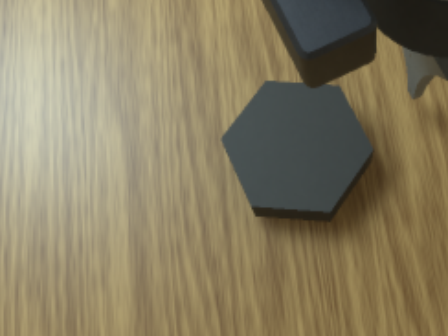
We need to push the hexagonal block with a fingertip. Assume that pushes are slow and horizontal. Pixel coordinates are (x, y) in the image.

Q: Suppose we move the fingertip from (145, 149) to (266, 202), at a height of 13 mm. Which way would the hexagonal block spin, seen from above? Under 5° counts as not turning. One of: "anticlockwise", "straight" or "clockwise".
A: anticlockwise
